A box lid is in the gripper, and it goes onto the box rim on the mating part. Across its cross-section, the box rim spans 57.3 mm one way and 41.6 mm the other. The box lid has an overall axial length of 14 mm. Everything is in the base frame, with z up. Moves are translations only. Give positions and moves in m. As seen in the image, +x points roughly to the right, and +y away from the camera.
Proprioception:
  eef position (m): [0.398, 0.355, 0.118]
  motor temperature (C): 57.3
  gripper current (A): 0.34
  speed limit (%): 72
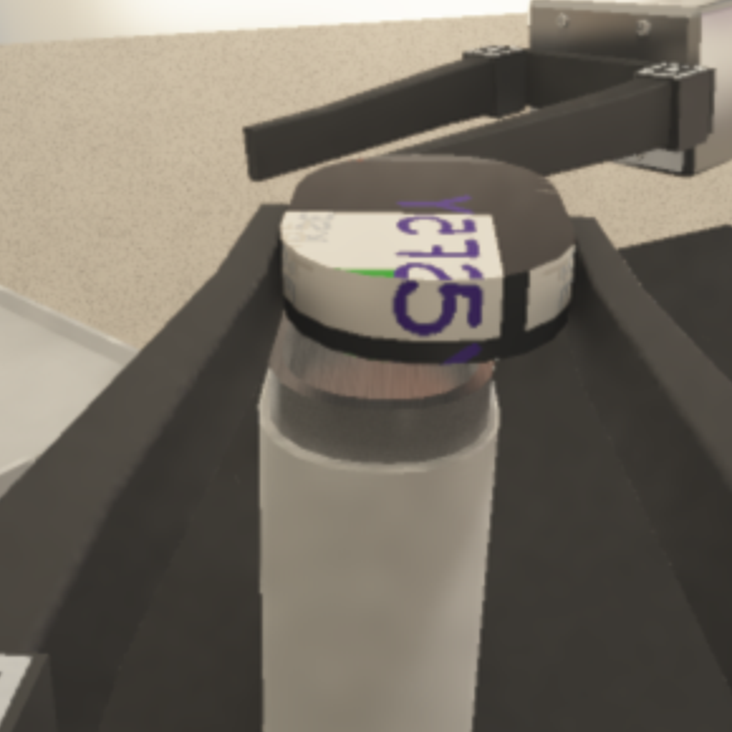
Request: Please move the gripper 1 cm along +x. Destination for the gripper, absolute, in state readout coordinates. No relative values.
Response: [0.408, 0.355, 0.118]
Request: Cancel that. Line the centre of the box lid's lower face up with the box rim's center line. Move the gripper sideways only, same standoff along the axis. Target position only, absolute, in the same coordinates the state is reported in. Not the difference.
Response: [0.391, 0.368, 0.118]
